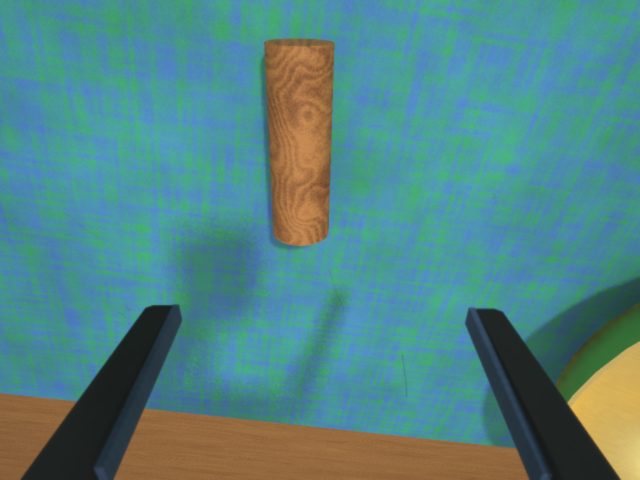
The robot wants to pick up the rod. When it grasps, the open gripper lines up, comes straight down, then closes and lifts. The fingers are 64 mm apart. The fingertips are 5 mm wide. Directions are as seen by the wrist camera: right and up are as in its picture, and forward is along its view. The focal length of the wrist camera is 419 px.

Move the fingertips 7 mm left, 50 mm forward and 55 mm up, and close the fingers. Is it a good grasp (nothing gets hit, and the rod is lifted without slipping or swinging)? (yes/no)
no

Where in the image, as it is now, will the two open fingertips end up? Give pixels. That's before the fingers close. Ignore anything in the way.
(208, 128) and (394, 129)

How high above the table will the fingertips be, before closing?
30 mm
